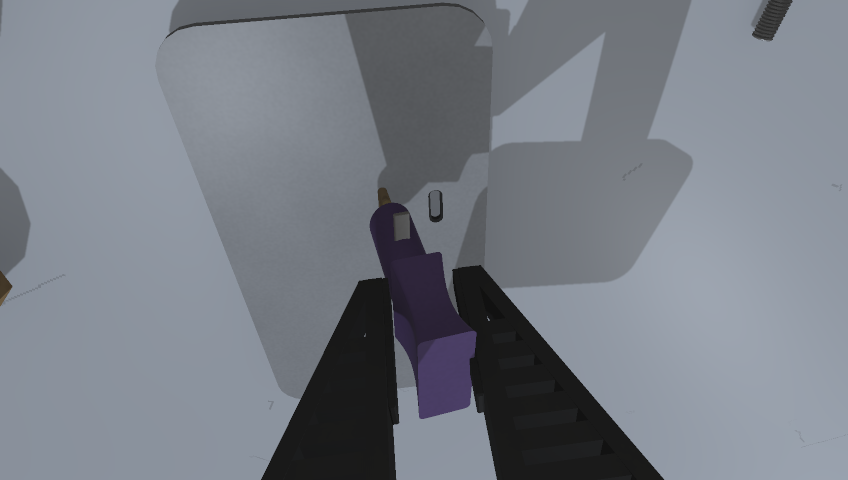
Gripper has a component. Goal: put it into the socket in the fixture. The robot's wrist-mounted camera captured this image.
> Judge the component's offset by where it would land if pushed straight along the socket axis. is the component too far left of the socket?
yes
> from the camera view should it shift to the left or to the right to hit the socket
to the right
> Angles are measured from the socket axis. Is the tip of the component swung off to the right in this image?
No.
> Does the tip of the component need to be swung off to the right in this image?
Yes.
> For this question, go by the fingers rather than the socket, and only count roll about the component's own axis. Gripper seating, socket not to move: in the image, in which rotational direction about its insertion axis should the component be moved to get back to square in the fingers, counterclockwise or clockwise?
Counterclockwise
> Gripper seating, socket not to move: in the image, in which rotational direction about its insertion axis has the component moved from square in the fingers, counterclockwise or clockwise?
Clockwise
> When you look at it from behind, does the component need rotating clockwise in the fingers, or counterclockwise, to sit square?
counterclockwise
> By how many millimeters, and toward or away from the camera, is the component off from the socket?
3.7 mm toward the camera.
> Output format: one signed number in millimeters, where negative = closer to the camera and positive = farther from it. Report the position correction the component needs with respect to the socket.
3.7
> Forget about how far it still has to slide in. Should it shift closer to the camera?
No
